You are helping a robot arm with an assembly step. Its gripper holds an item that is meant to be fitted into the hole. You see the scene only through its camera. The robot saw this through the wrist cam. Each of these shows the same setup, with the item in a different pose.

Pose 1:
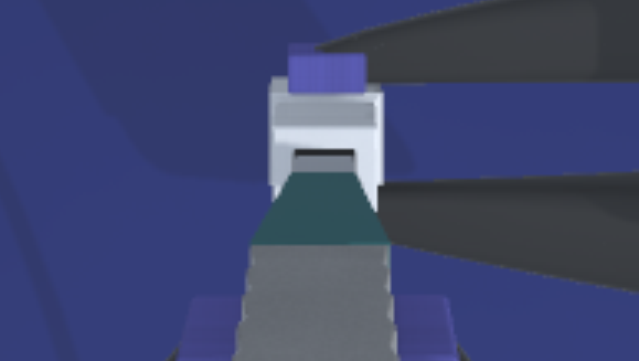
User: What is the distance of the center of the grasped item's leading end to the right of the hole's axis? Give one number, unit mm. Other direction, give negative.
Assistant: 0.0
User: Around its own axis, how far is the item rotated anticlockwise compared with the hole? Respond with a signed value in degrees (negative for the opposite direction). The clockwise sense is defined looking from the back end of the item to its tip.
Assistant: 0
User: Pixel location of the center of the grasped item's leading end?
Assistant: (324, 172)

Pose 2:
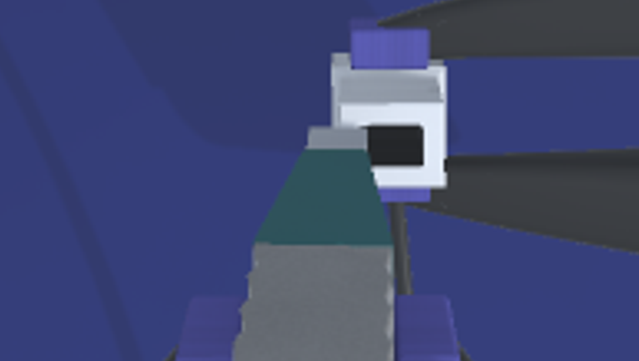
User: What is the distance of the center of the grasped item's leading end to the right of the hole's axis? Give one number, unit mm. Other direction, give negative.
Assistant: -9.7
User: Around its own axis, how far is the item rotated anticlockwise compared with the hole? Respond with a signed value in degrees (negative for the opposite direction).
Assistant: 0
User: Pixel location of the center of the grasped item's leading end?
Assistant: (338, 144)

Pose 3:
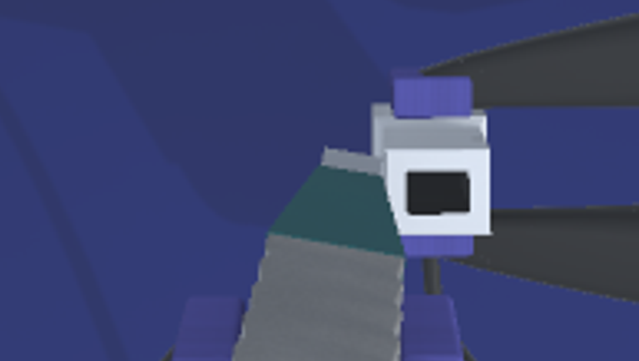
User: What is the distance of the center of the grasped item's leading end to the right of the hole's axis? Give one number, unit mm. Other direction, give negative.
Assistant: -15.2
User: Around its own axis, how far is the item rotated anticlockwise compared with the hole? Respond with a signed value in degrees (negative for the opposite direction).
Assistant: -8
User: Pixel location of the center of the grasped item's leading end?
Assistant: (351, 169)

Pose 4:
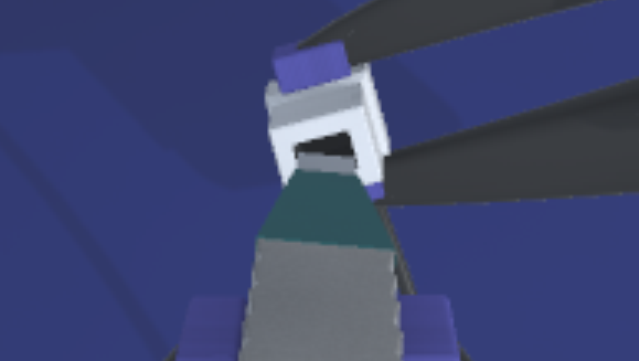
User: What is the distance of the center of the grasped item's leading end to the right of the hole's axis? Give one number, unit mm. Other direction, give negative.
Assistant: 0.1
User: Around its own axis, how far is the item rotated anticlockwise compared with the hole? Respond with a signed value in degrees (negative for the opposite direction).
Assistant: -20
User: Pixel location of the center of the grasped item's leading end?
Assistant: (324, 172)

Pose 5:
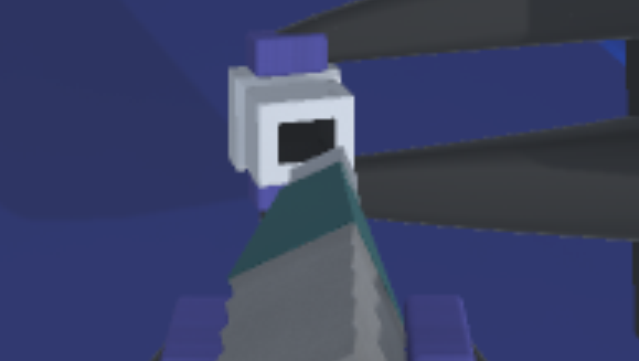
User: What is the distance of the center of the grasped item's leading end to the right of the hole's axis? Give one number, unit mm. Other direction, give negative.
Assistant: 0.2
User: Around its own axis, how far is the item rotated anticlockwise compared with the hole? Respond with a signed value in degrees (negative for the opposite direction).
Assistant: 25
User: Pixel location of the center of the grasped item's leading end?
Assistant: (323, 172)

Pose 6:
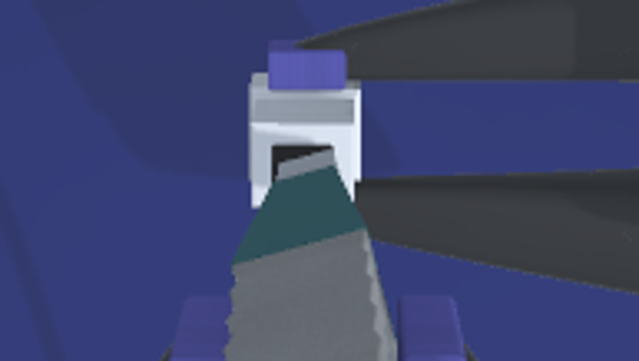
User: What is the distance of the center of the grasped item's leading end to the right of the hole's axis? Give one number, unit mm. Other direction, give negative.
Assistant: 1.5
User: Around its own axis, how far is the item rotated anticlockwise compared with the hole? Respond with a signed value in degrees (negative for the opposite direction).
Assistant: 15
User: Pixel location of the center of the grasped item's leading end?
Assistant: (310, 173)

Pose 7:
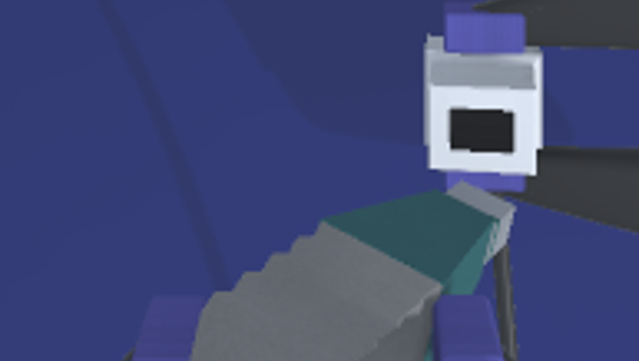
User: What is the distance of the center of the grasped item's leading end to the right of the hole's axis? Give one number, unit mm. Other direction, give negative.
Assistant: 0.8
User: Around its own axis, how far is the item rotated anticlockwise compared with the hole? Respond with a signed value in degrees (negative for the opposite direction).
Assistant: -14
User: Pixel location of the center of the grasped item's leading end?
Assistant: (484, 210)

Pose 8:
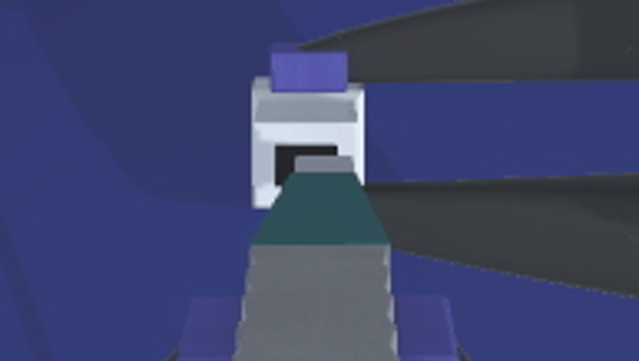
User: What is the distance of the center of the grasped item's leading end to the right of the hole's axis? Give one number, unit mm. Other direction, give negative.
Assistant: 3.6
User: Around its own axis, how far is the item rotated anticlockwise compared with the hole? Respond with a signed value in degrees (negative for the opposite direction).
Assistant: 0
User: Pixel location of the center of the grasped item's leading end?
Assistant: (324, 172)
